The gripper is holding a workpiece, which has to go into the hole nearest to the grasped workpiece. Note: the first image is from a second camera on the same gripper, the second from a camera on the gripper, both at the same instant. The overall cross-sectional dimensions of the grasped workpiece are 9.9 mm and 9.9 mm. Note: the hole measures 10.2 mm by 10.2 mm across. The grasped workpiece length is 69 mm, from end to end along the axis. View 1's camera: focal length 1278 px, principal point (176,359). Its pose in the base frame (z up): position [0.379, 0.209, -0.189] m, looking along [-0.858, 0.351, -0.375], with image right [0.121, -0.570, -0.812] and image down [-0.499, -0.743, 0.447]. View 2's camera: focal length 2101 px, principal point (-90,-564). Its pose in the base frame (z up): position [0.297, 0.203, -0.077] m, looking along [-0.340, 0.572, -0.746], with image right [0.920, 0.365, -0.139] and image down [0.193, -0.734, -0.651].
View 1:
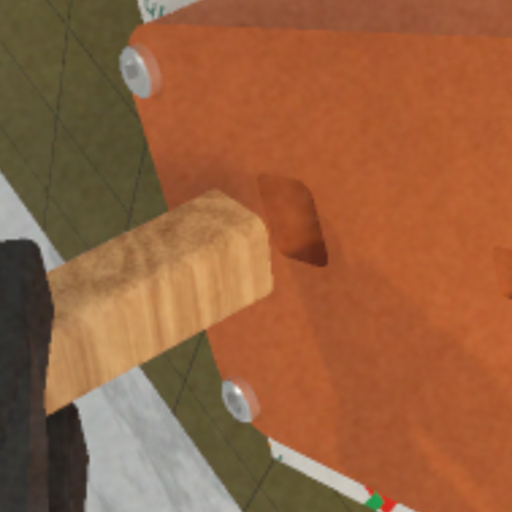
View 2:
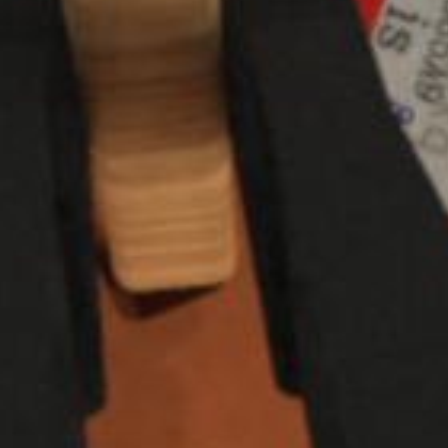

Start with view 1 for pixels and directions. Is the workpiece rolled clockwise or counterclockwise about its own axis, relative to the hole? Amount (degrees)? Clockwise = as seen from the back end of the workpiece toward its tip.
17° clockwise

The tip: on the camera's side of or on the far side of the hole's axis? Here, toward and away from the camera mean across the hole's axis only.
camera's side

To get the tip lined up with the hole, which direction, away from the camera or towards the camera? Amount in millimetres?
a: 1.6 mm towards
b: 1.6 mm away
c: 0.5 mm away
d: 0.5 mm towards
b
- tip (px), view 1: (241,241)
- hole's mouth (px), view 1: (292,219)
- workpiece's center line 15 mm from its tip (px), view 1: (122,303)
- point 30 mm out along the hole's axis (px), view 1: (57,342)
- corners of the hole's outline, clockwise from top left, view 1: (253,170), (309,181), (331,270), (276,254)
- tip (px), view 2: (169,225)
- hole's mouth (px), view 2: (155,248)
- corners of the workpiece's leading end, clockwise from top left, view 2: (102,171), (221,159), (239,280), (115,292)
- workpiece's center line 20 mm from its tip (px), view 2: (156,125)
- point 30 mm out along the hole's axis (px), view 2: (134,101)
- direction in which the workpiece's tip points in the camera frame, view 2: [0.14, 0.65, 0.75]
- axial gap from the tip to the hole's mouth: 7.6 mm
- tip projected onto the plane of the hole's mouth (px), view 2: (173,258)
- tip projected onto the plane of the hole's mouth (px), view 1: (296,212)
